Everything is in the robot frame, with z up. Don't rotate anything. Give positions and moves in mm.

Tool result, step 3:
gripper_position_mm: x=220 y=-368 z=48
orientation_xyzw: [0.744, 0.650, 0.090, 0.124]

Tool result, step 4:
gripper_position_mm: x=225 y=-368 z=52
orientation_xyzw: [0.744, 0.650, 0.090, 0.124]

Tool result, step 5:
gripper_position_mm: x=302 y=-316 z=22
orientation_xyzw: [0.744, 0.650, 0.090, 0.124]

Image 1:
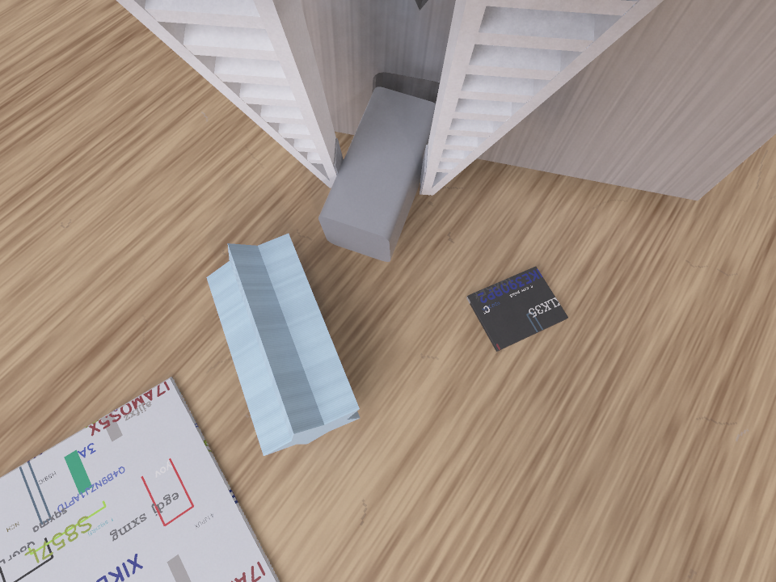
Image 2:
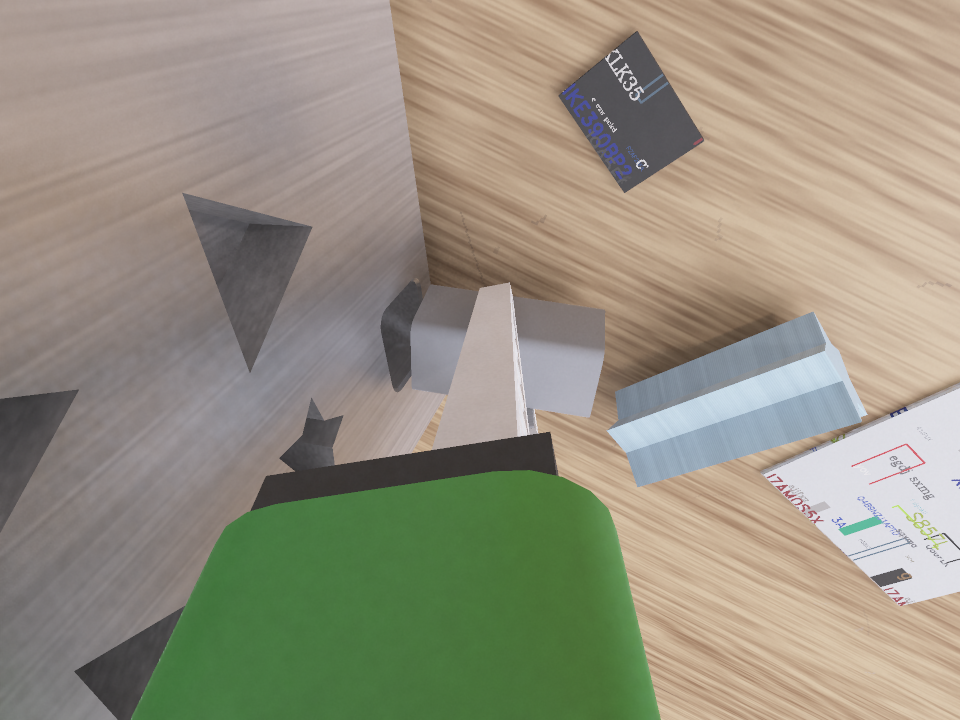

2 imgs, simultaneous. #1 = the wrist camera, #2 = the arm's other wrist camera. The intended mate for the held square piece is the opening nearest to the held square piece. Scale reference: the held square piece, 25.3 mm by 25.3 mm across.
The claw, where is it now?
x=302 y=-316 z=22
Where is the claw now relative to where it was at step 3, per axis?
x=82 y=52 z=-26
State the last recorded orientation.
[0.744, 0.650, 0.090, 0.124]
